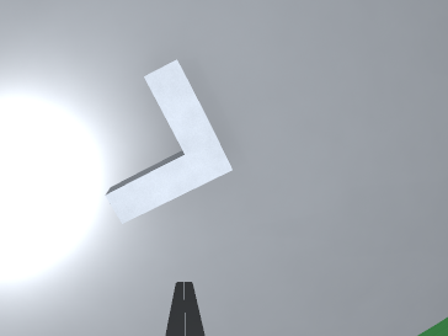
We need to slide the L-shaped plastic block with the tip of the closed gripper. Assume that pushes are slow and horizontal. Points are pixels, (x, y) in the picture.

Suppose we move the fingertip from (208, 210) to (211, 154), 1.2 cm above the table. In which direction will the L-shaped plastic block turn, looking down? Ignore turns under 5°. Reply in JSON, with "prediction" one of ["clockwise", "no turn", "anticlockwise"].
{"prediction": "anticlockwise"}
